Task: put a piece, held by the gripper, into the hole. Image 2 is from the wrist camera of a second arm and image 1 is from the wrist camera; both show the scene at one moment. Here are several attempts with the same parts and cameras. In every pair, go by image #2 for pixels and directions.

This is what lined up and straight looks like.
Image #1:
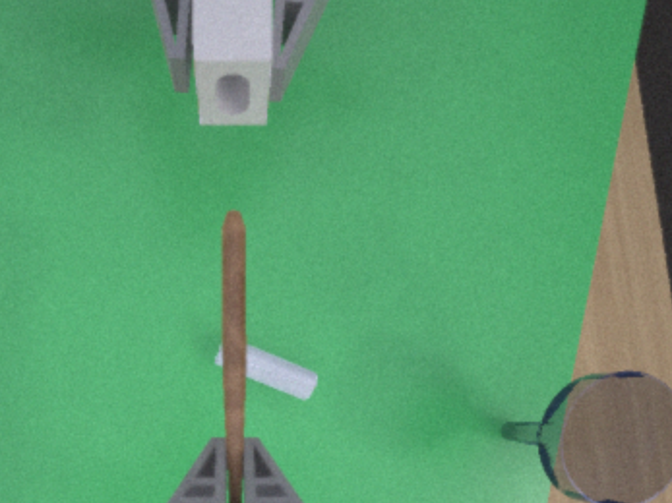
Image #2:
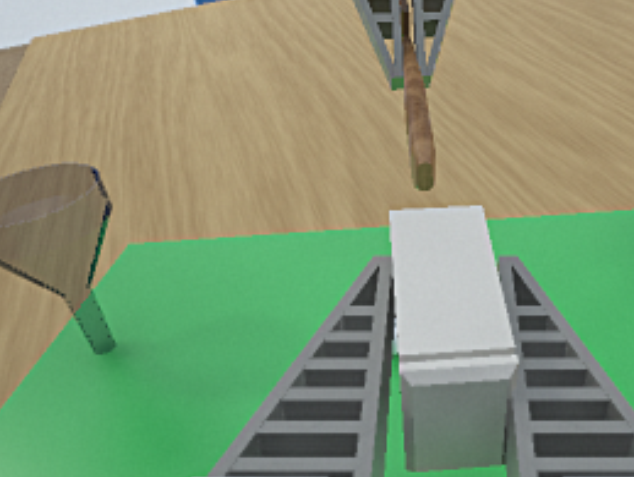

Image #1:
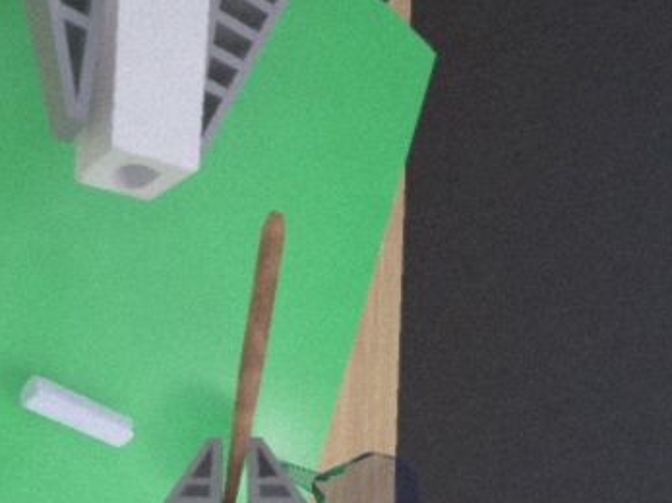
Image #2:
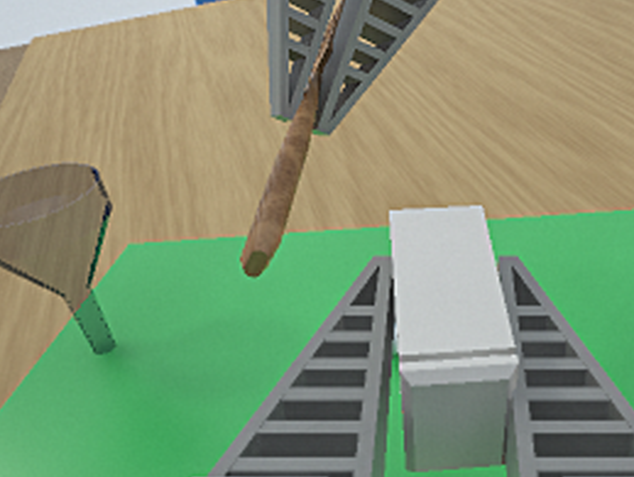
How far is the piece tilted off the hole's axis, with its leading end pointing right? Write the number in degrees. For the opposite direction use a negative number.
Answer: -6.9
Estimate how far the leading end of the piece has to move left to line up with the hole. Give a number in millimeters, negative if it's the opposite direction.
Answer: -33.4
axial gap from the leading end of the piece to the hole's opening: 0.6 mm

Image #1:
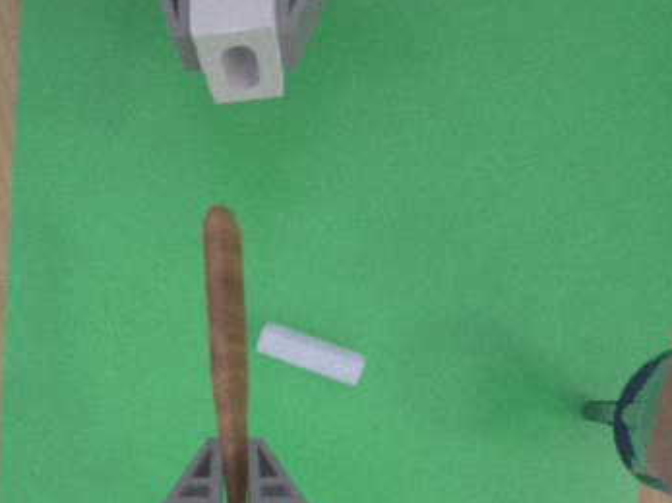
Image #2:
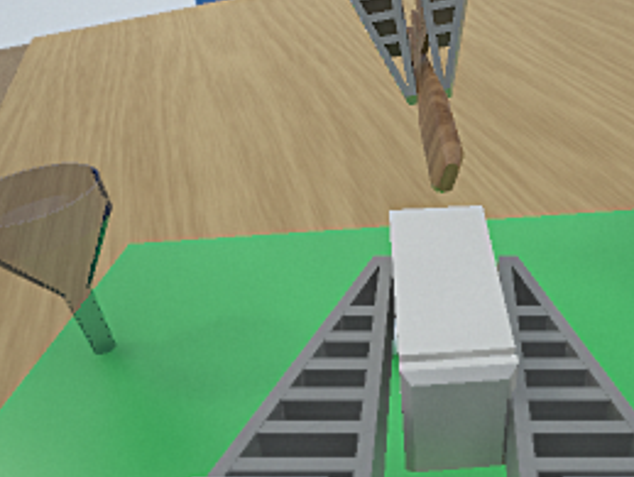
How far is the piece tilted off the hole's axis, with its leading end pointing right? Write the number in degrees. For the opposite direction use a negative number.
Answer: 1.5
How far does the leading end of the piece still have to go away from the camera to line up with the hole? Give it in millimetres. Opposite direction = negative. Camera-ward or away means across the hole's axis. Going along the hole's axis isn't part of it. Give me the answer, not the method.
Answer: -1.7
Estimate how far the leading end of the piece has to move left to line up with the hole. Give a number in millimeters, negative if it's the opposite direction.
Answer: 5.2
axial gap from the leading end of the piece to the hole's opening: 29.1 mm

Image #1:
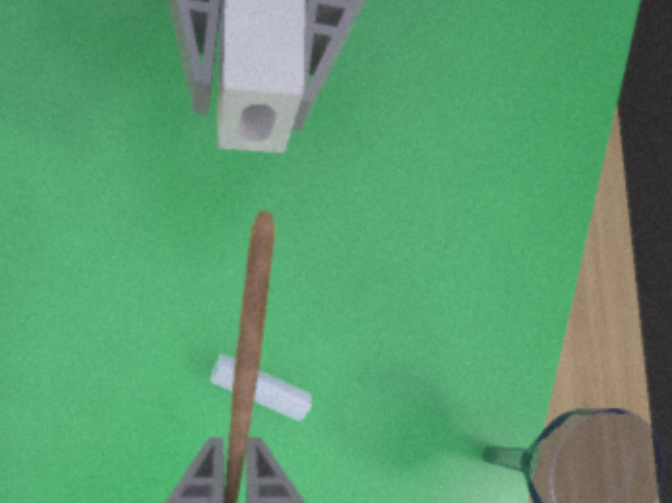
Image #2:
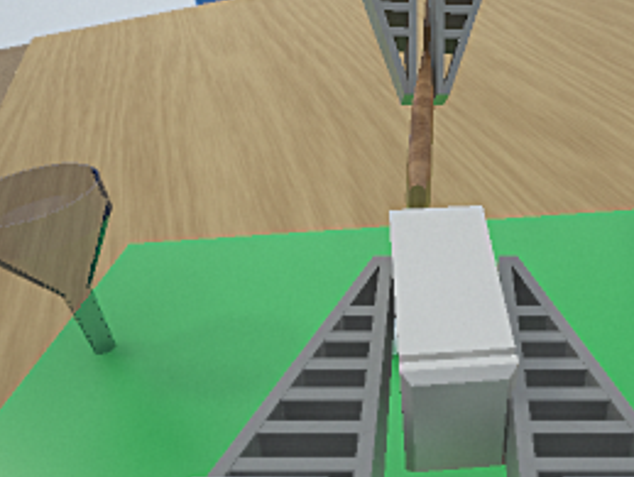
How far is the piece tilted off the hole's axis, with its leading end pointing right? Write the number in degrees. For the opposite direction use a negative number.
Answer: -5.6
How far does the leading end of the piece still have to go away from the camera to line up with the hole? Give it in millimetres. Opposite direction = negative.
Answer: -0.7
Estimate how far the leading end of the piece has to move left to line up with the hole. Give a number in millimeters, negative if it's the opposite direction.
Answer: -2.2
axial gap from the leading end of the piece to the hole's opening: 21.0 mm

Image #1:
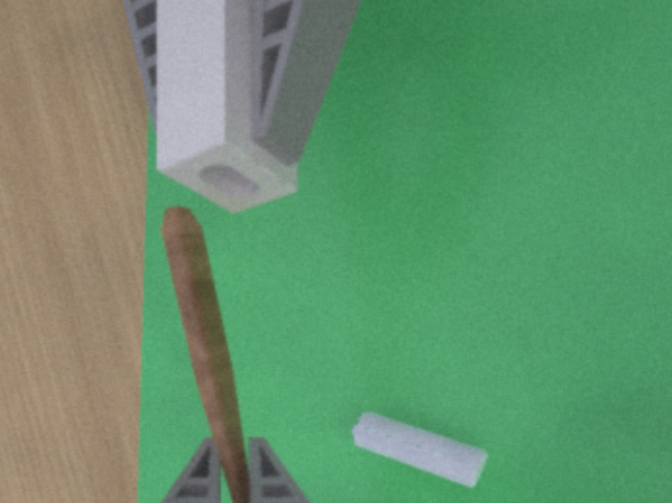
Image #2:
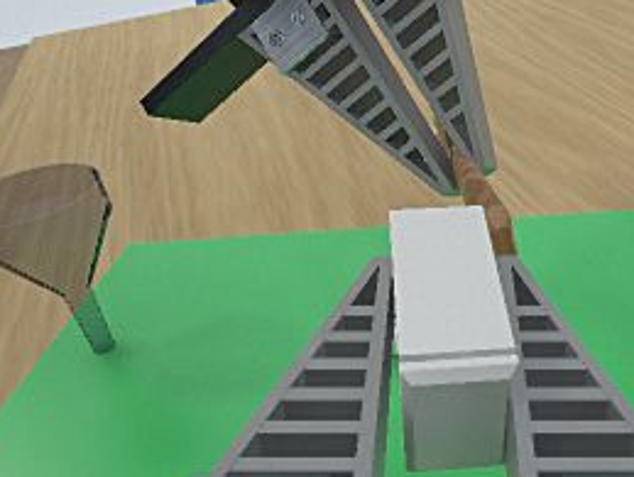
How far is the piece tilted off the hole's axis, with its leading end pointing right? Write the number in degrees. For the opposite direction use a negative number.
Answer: 5.1
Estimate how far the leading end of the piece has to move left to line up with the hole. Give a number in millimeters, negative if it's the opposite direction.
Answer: 13.3
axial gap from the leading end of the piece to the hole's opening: 1.9 mm
